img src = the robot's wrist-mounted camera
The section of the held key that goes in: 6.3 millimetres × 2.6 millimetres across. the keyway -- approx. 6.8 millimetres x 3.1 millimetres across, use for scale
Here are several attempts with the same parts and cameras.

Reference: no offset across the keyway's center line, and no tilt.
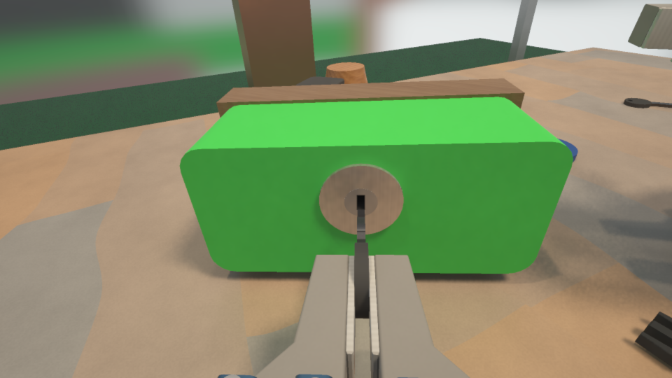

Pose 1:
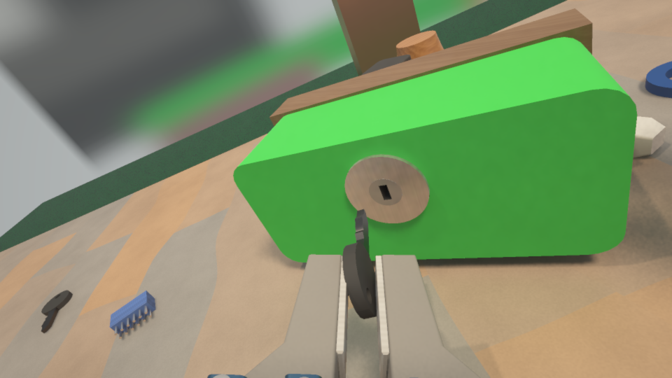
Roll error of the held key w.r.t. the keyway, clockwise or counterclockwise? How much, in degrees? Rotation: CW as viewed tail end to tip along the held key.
counterclockwise, 1 degree
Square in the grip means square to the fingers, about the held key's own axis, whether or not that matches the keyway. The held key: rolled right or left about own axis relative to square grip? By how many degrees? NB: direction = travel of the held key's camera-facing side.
left, 20 degrees

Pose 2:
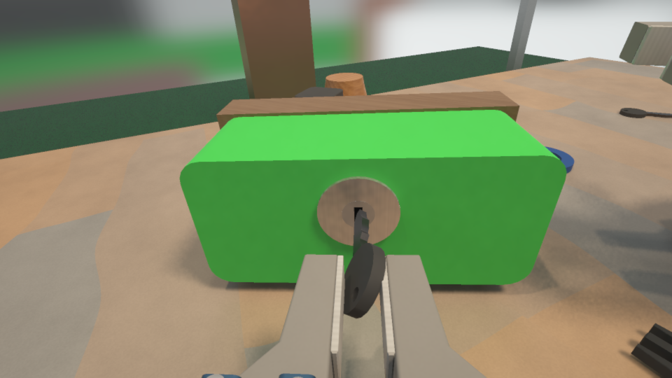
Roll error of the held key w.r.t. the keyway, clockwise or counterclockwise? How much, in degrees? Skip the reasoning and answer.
clockwise, 29 degrees
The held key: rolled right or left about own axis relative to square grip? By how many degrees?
right, 29 degrees

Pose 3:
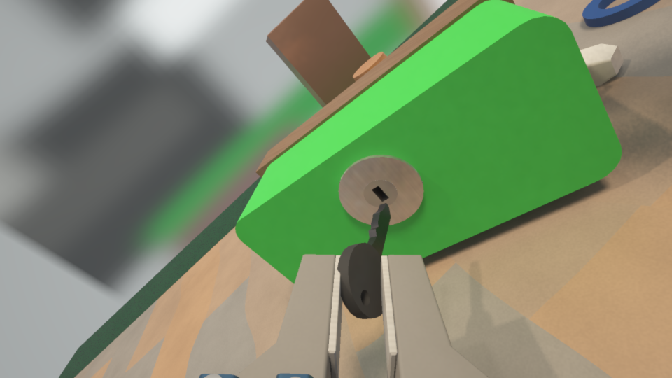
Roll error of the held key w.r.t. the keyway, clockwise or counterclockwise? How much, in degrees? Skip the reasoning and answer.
clockwise, 6 degrees
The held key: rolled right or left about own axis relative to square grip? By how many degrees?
left, 32 degrees

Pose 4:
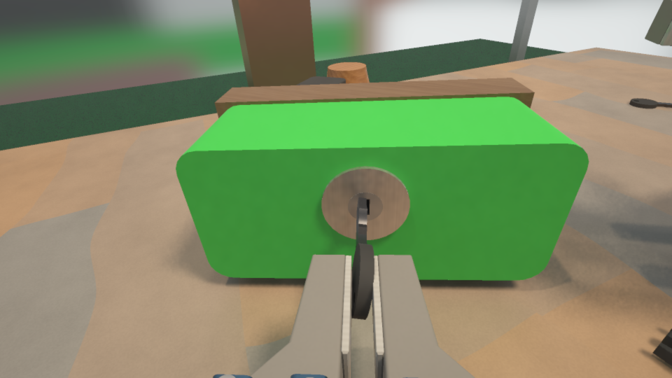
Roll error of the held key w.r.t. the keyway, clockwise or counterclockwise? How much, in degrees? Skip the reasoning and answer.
clockwise, 10 degrees
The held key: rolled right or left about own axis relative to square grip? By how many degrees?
right, 10 degrees

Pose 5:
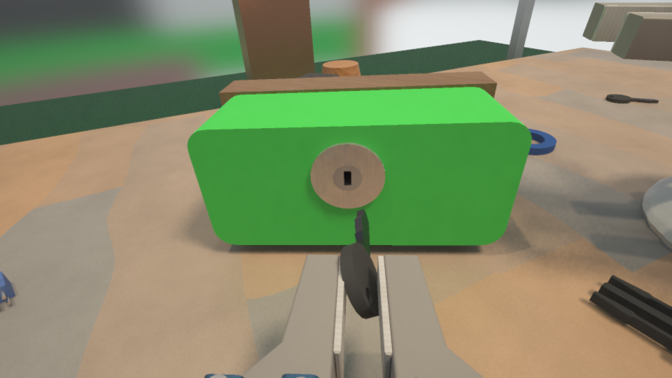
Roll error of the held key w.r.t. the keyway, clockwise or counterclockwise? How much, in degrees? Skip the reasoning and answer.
counterclockwise, 25 degrees
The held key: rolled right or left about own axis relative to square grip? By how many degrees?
left, 25 degrees

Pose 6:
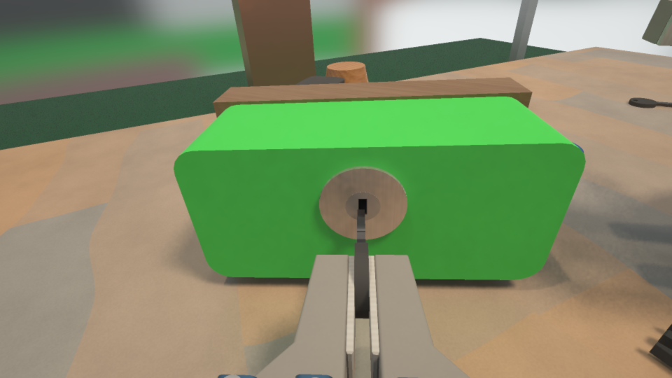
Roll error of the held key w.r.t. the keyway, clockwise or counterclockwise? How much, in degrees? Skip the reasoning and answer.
0 degrees
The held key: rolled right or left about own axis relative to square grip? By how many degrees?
0 degrees

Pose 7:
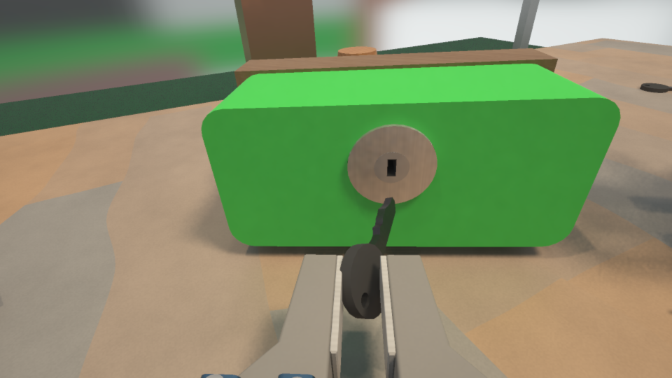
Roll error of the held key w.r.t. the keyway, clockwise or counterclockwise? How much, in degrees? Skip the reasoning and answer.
counterclockwise, 27 degrees
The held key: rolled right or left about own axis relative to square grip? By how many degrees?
left, 29 degrees
